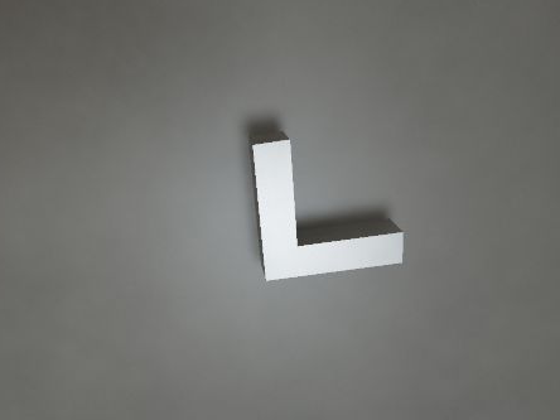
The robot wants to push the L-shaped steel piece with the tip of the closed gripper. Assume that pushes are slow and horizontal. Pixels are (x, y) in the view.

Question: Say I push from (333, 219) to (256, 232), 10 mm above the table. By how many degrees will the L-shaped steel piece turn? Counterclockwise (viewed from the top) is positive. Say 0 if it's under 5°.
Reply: 0
